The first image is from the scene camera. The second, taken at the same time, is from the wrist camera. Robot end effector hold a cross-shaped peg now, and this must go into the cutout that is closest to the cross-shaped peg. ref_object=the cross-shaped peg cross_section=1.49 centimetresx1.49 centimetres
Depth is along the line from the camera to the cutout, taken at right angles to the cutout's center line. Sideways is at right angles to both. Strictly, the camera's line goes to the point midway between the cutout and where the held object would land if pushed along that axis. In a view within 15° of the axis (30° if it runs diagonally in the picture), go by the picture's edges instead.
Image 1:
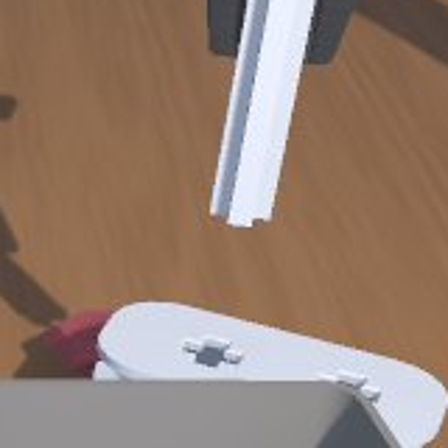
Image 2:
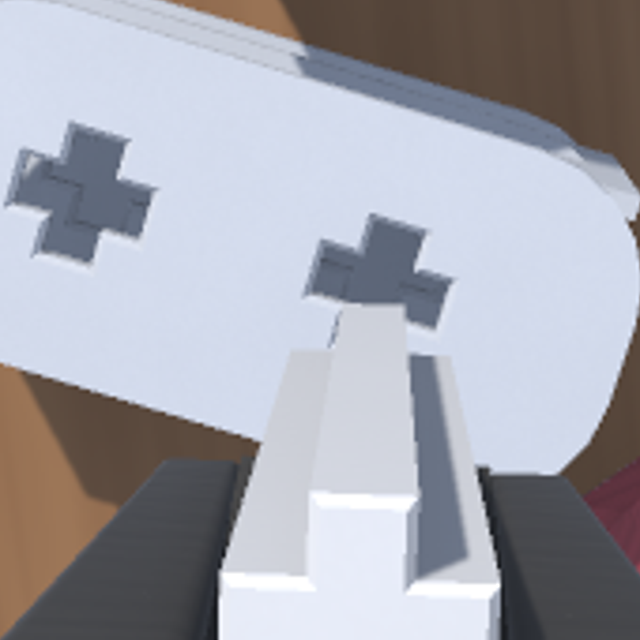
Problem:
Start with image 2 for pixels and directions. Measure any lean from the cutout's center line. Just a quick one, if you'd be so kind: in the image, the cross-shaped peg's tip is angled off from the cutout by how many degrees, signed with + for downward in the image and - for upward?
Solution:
+5°
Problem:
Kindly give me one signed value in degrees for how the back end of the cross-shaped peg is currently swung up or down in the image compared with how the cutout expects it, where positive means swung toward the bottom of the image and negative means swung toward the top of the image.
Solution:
-5°
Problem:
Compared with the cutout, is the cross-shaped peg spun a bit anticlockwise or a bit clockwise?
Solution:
anticlockwise
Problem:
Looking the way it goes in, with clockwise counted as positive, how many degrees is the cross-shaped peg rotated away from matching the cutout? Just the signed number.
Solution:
-15
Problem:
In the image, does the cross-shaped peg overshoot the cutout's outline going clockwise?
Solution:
No.
